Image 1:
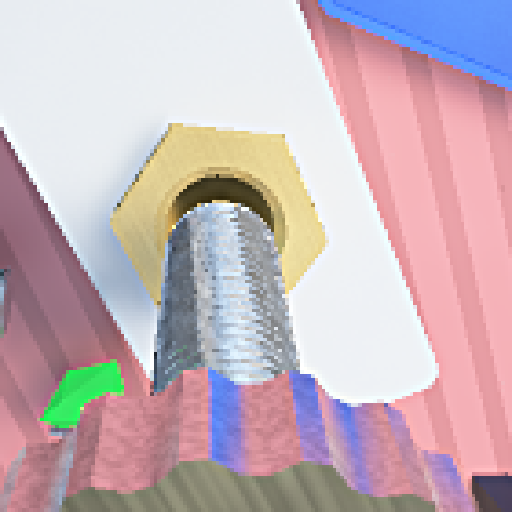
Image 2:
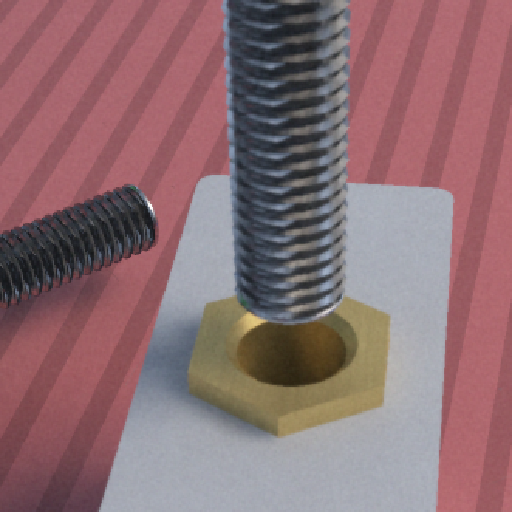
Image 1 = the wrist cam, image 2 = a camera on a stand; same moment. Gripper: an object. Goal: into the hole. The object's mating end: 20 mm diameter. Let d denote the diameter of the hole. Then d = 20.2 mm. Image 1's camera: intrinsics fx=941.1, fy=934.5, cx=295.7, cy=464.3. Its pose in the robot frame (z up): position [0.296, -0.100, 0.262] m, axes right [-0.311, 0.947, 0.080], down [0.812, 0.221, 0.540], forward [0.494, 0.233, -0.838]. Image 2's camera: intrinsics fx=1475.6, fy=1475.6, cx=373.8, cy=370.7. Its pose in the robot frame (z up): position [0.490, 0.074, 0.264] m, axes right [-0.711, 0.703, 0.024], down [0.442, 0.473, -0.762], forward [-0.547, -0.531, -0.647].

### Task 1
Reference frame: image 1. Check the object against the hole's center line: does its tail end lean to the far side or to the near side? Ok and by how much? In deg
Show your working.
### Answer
If it were straight, the object would be seen about 20° from end-on
It's seen about 20° from end-on
Its tail end leans 20 - 20 = 0°
=> 0°
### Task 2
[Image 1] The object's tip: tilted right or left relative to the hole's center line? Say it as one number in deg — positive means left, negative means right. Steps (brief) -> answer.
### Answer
Tip at (221, 255)
50 mm back along its center line: (227, 391)
If it were straight, that would be at (227, 391)
The difference has a component of 0.1 px right
At about 7.78 px/mm, that's 0.1 / 7.78 = 0.0 mm
Its tail end leans asin(0.0 / 50) = 0° that way
=> 0
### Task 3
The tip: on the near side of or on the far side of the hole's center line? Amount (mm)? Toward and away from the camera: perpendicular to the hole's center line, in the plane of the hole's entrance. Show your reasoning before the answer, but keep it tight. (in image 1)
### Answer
Image 1: tip at (221, 255), hole at (220, 233)
Image 2: tip at (290, 292), hole at (291, 343)
Let g be the gap along the axis, d the offset away from image 1's camera, and s the offset to the right in image 1
s ≈ 0.0 mm
In image 1 it looks 3.8 mm out along the axis: 0.32 g + 0.95 d = 3.8
In image 2 it looks 9.0 mm out along the axis: 0.77 g - 0.55 d - 0.32 s = 9.0
Solving: g = 11.7 mm, d = 0.1 mm
=> Far side, 0.1 mm
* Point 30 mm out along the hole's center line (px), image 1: (223, 296)
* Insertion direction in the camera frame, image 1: [-0.08, -0.54, 0.84]
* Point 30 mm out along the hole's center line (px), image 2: (289, 206)
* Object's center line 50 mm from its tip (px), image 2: (286, 36)
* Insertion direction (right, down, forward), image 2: [-0.02, 0.76, 0.65]
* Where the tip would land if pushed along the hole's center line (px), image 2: (291, 343)
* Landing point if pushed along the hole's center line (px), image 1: (220, 233)
